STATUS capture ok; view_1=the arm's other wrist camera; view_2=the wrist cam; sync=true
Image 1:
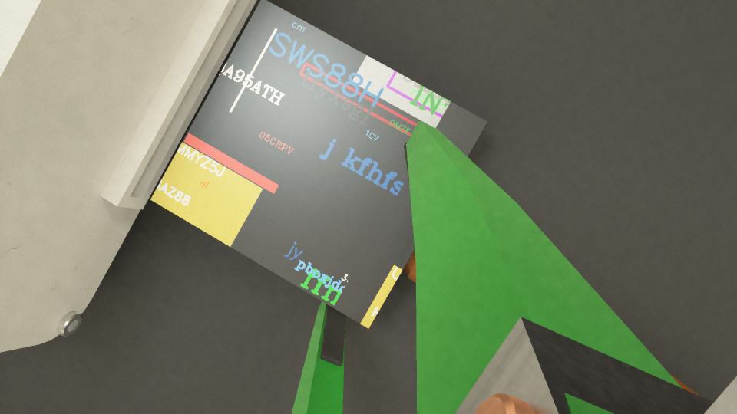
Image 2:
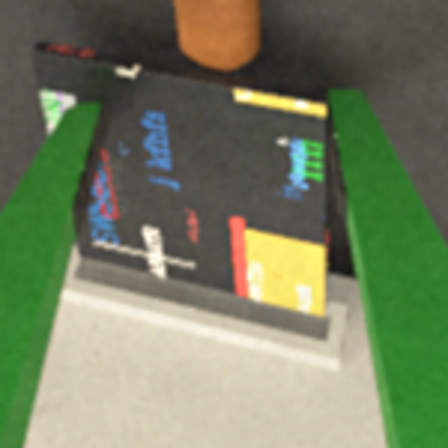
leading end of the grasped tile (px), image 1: (207, 100)
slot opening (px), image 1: (193, 93)
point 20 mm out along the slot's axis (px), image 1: (263, 132)
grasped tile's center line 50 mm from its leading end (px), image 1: (392, 205)
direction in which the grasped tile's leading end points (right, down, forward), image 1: [-0.86, -0.50, 0.09]
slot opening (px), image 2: (198, 296)
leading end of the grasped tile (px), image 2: (199, 279)
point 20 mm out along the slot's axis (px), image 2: (186, 246)
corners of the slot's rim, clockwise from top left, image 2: (82, 254), (332, 316), (327, 342), (72, 277)
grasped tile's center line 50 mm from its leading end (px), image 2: (179, 109)
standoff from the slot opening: 2.9 mm
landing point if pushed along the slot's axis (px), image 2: (201, 286)
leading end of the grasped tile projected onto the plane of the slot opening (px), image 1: (197, 94)
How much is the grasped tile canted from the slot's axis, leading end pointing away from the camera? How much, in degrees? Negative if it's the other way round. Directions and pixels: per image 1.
-7
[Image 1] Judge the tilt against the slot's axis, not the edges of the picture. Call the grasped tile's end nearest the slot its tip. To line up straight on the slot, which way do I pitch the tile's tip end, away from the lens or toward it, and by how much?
Away from the lens, 7°
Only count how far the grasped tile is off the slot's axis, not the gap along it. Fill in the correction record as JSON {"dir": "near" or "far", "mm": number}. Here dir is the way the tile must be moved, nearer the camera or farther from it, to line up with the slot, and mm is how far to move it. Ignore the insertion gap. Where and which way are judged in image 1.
{"dir": "near", "mm": 2.2}
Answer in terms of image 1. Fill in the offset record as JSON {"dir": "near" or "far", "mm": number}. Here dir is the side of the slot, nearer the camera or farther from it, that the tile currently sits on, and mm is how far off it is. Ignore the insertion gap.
{"dir": "far", "mm": 2.2}
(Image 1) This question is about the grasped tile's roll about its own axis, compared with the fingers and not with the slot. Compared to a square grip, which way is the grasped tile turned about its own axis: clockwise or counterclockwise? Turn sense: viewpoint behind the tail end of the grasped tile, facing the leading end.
clockwise
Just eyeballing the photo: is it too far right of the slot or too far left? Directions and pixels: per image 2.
It's too far right.
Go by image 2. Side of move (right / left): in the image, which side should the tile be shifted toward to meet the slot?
Left
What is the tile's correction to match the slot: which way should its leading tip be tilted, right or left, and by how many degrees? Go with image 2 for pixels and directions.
Right, 4 degrees
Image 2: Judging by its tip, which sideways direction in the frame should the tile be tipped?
Right
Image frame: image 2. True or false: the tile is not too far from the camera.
False
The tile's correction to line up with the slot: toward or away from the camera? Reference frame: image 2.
Toward
